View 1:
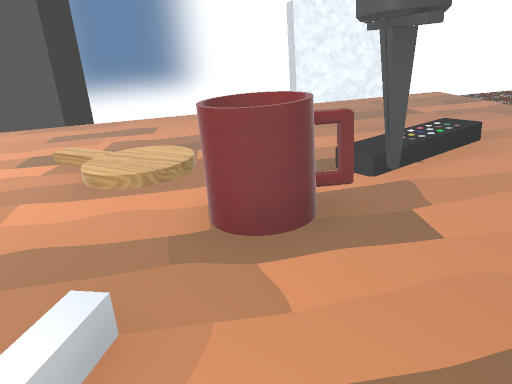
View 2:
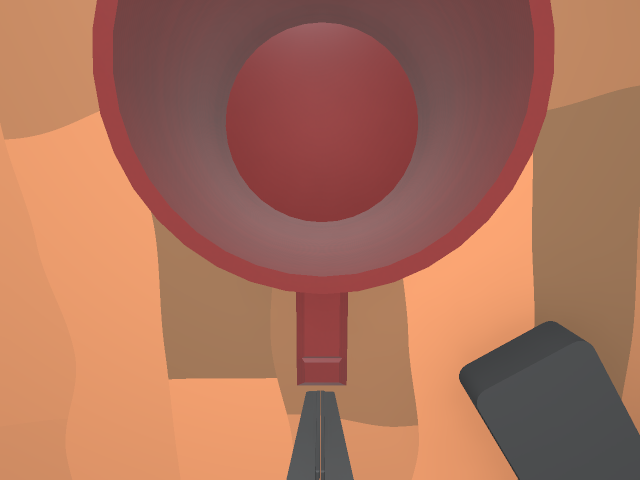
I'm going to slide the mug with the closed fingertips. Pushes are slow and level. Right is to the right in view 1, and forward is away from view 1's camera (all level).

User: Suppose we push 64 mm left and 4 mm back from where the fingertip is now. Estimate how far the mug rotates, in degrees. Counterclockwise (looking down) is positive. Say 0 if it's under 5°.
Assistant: 0
